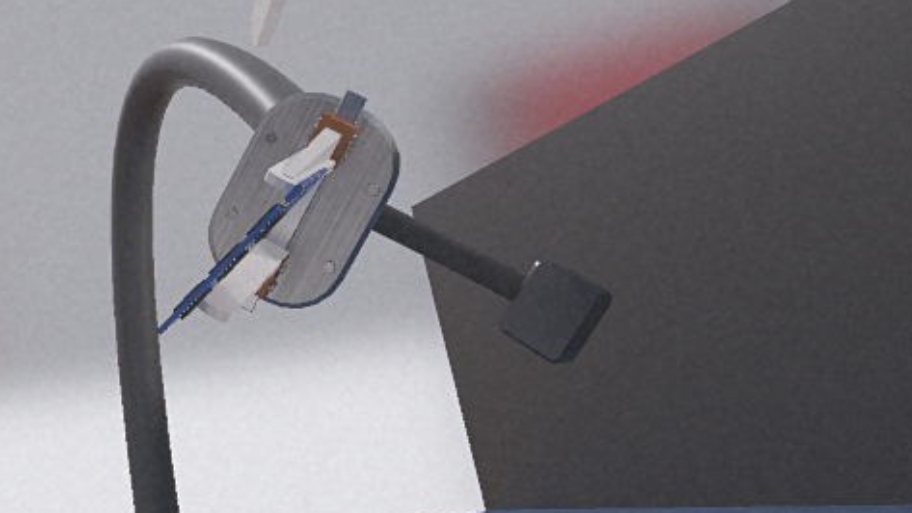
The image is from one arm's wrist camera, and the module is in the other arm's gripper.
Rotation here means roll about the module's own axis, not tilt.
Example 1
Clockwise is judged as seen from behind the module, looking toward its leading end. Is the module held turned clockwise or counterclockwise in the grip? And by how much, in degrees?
15° counterclockwise
